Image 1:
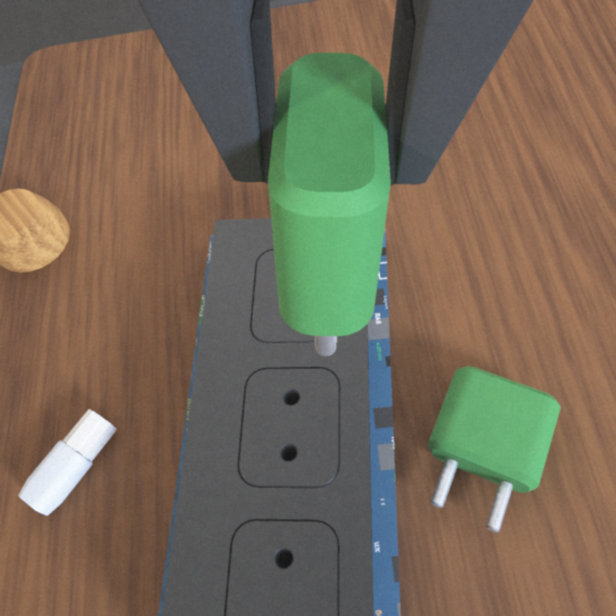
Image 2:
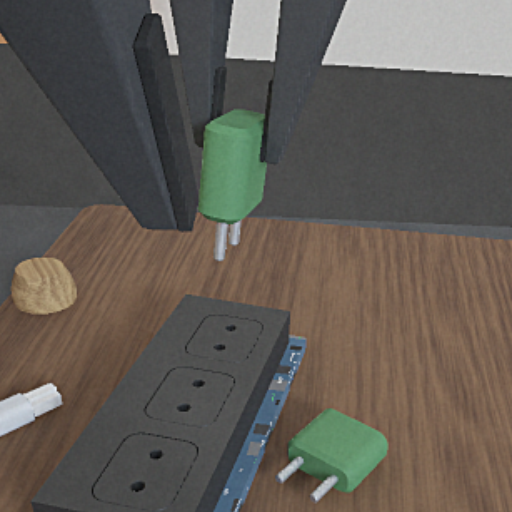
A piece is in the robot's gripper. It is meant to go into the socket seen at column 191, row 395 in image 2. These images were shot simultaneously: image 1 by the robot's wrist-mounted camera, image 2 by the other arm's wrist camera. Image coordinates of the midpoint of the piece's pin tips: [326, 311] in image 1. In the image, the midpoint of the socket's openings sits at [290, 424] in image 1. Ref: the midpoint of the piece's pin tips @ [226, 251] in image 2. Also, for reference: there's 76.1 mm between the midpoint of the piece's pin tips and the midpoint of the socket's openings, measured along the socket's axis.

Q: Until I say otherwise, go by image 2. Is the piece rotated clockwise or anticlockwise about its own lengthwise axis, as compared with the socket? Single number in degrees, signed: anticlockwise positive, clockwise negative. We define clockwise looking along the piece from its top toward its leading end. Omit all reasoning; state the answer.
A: 0
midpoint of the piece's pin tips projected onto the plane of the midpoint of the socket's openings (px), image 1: [344, 424]
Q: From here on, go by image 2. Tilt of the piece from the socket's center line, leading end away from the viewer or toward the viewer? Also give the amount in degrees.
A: toward, 5 degrees
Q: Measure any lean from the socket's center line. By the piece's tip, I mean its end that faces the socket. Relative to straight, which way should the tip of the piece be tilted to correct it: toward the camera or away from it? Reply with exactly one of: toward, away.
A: away
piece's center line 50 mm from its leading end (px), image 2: [240, 119]
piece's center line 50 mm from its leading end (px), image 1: [330, 117]
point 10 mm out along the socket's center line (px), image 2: [190, 377]
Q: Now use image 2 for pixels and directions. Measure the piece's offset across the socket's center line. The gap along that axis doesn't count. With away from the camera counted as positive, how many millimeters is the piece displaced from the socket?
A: -6.4 mm
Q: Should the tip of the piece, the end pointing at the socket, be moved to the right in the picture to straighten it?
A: Yes
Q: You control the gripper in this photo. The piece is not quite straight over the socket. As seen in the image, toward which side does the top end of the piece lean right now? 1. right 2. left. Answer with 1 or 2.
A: 1
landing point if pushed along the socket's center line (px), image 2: [228, 402]
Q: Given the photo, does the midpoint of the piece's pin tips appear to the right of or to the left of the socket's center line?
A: right
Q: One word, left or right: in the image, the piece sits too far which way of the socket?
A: right
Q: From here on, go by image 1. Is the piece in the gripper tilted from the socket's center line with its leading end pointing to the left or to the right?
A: left
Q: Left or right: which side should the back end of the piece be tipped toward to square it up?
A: Left
